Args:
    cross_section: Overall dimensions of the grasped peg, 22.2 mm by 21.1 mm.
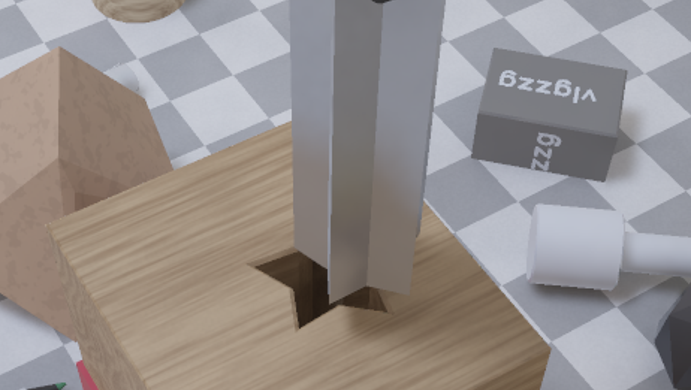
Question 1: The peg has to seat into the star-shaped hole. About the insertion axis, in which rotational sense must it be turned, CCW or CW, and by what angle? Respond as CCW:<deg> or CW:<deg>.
CCW:5

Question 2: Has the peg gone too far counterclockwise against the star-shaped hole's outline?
No

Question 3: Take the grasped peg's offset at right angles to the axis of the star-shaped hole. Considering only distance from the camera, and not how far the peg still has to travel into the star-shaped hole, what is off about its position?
It is too close to the camera

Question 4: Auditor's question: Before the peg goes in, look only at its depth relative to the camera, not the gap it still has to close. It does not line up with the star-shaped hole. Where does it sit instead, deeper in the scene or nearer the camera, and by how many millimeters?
Nearer the camera, 3 mm

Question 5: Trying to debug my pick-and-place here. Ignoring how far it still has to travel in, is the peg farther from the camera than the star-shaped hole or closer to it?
Closer

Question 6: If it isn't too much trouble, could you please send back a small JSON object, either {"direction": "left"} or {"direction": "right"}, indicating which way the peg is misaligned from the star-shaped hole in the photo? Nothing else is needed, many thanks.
{"direction": "right"}
